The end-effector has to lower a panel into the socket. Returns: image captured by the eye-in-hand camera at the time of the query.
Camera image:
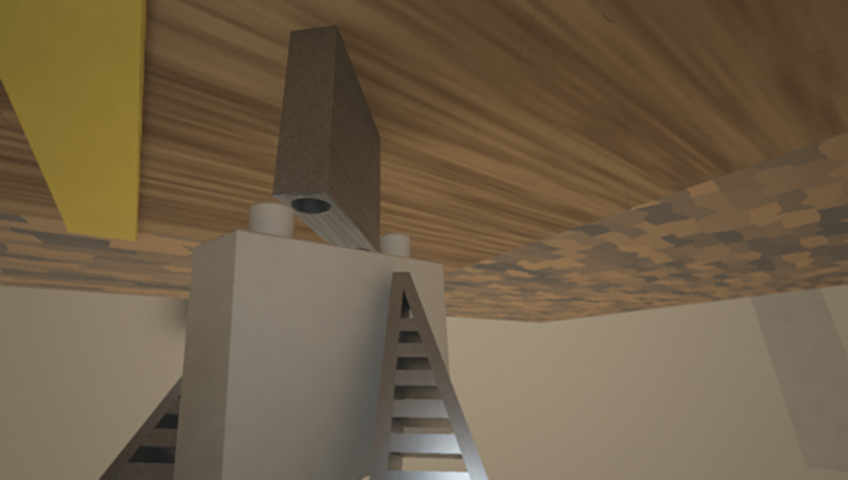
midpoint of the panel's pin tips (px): (344, 223)
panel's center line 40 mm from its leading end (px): (345, 424)
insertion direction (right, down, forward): [-0.04, -0.95, 0.32]
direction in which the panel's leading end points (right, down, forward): [-0.06, -0.97, 0.22]
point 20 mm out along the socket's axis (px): (334, 313)
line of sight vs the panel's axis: 74°
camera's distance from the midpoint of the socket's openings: 9.2 cm
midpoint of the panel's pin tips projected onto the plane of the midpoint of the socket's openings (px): (344, 212)
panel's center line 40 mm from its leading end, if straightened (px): (336, 429)

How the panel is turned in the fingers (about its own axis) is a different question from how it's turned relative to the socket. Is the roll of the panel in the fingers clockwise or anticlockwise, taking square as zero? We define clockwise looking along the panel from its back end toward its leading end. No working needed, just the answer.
anticlockwise

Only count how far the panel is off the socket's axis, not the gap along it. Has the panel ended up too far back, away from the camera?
No

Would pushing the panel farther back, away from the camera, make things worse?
No

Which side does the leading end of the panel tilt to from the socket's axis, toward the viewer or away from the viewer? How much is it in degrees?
toward, 6°

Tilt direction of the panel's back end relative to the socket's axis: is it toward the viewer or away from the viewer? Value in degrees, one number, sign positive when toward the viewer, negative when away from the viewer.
-6

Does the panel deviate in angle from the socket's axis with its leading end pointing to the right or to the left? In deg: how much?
left, 2°

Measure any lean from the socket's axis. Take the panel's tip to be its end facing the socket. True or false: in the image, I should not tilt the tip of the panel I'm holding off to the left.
True

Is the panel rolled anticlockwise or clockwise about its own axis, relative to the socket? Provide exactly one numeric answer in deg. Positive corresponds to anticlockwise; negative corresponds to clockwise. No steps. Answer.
+31

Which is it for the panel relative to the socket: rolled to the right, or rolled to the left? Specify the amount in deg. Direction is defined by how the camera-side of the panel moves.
left, 31°
